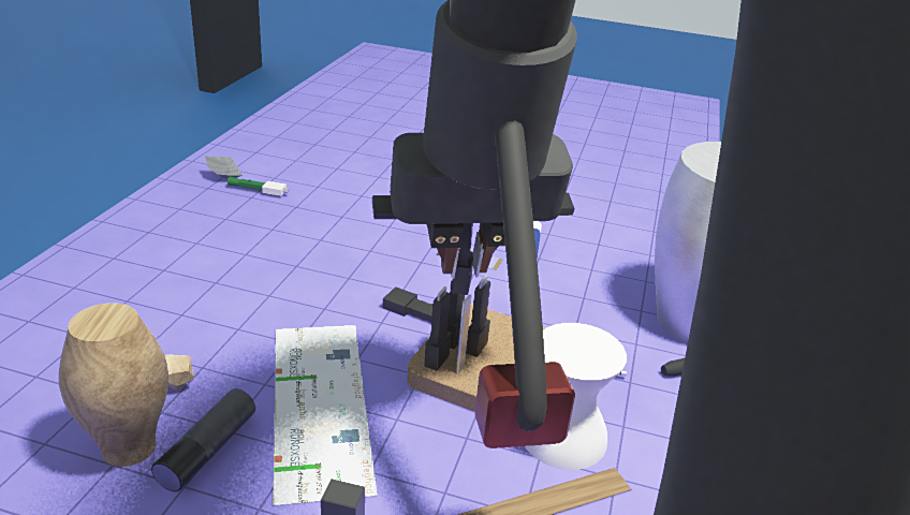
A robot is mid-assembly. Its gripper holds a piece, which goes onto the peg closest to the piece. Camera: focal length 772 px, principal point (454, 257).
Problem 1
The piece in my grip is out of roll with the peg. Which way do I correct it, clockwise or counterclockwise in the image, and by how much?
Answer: Clockwise, by 17°.

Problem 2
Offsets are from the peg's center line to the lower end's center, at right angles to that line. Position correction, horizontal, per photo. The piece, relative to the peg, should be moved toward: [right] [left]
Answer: Right

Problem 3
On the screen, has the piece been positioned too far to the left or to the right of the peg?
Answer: It has been positioned too far to the left.

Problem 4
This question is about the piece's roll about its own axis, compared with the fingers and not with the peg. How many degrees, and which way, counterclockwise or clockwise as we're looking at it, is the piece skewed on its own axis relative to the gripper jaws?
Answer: 18 degrees clockwise

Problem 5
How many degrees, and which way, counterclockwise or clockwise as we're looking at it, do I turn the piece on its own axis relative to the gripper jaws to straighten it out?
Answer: 18 degrees counterclockwise

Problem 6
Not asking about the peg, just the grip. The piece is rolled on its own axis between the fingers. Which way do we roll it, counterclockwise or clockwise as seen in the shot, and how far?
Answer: Counterclockwise, 18°
